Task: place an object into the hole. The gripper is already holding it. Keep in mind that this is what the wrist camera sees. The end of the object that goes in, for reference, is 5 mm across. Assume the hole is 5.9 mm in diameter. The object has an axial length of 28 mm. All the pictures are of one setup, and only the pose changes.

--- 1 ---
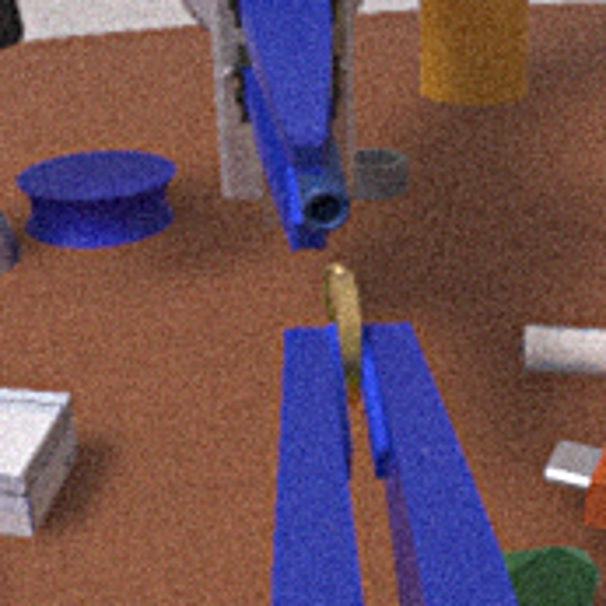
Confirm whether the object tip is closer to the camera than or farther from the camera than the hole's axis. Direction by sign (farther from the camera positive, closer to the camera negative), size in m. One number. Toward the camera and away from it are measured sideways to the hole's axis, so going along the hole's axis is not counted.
0.0000
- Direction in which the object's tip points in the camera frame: [0.06, -0.51, 0.86]
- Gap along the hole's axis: 0.0219 m

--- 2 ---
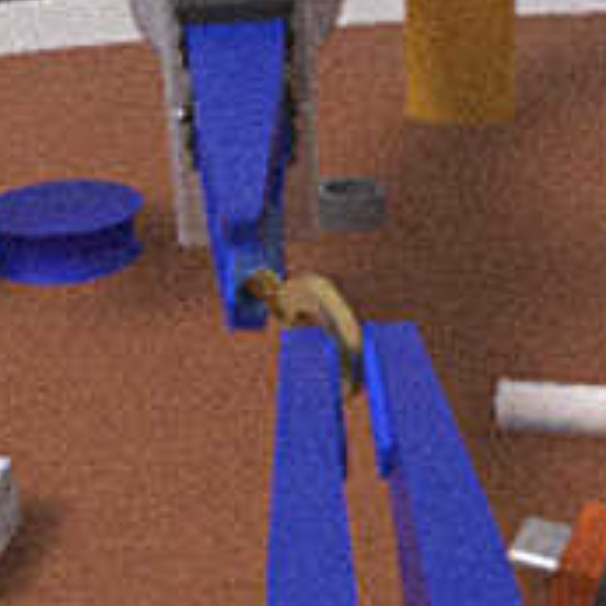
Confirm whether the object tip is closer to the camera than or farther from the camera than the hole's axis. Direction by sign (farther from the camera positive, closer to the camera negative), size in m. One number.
-0.0045
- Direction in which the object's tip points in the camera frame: [-0.46, -0.49, 0.74]
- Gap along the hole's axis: 0.0026 m

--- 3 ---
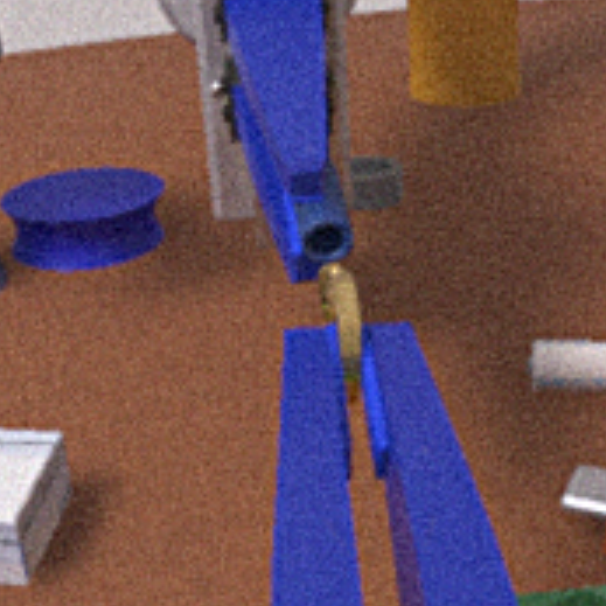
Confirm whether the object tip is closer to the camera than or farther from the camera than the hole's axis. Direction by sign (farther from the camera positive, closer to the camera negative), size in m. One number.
0.0016
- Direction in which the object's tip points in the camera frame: [0.03, -0.51, 0.86]
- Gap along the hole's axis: 0.0080 m

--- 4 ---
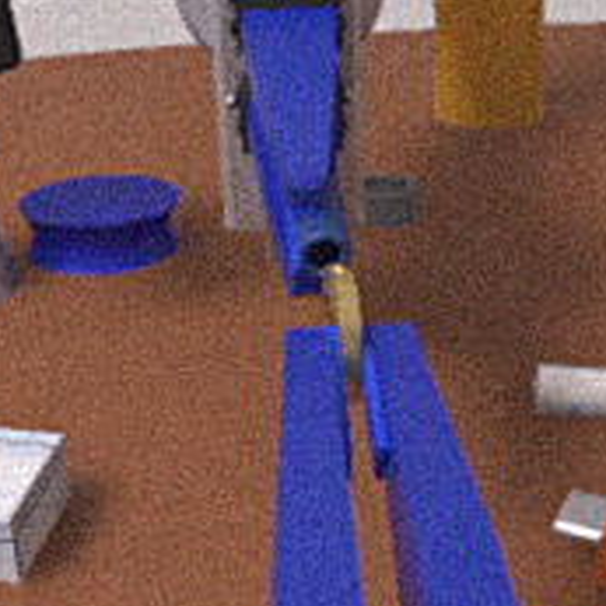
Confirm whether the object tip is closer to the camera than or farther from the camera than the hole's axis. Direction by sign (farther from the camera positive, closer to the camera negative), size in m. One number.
-0.0010
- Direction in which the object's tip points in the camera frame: [0.06, -0.51, 0.86]
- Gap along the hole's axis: 0.0082 m

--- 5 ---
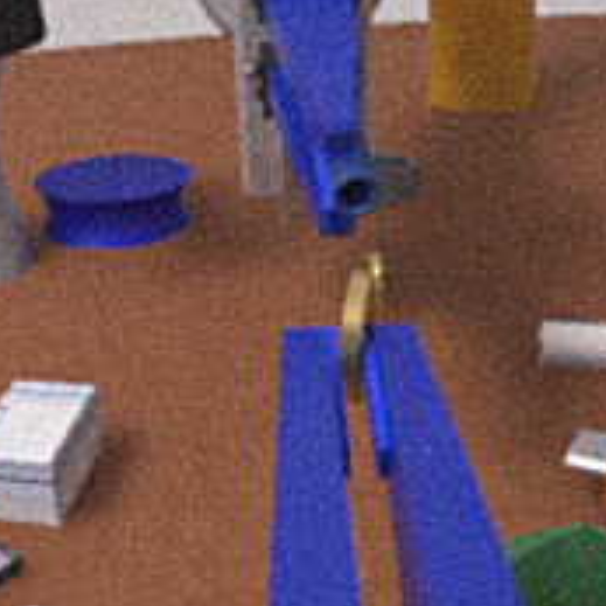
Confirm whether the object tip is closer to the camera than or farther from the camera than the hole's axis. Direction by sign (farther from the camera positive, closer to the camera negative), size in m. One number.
-0.0021
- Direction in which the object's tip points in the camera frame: [0.29, -0.62, 0.73]
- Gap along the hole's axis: 0.0278 m

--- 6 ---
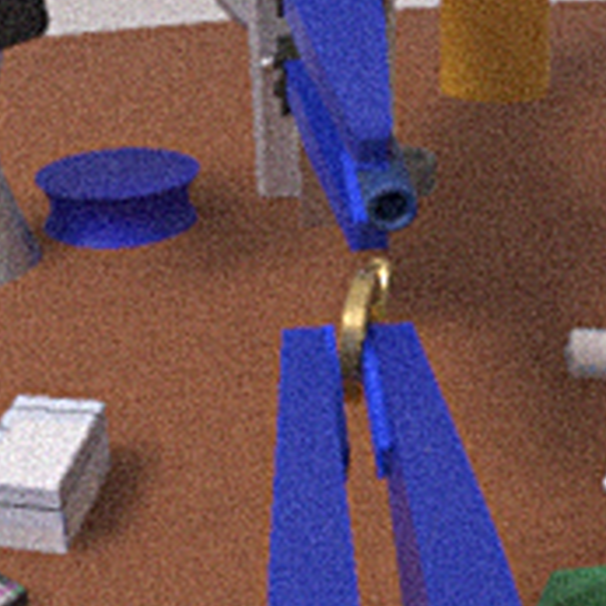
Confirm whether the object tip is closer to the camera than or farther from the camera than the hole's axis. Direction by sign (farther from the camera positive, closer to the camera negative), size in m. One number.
0.0041
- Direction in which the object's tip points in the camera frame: [0.34, -0.55, 0.77]
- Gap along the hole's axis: 0.0118 m

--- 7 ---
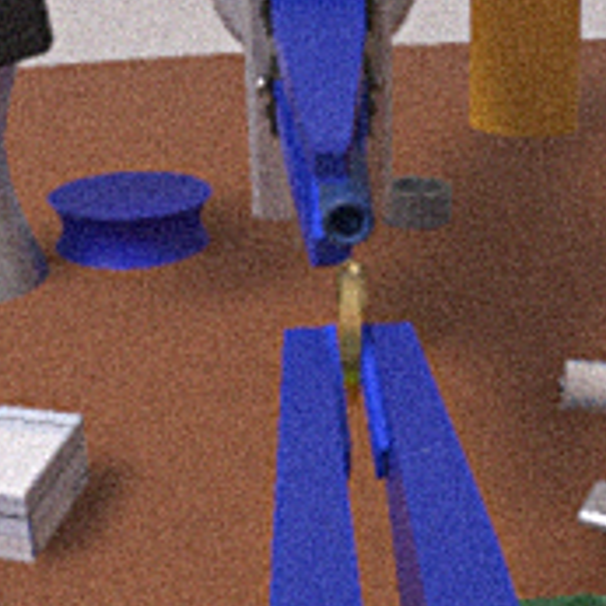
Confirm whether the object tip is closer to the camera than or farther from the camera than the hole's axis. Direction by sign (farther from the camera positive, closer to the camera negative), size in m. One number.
0.0045
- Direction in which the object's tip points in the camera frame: [0.16, -0.55, 0.82]
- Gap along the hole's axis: 0.0086 m

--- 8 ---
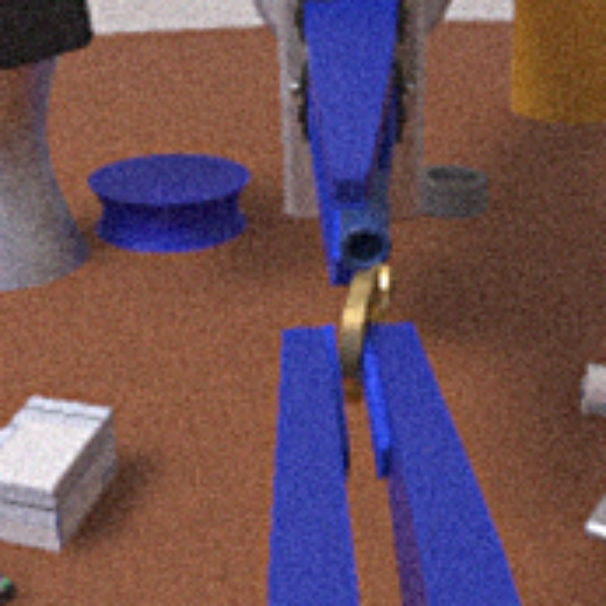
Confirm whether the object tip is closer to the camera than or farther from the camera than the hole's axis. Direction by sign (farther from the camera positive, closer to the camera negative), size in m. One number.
-0.0020
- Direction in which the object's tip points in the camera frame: [0.35, -0.50, 0.79]
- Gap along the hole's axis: 0.0120 m
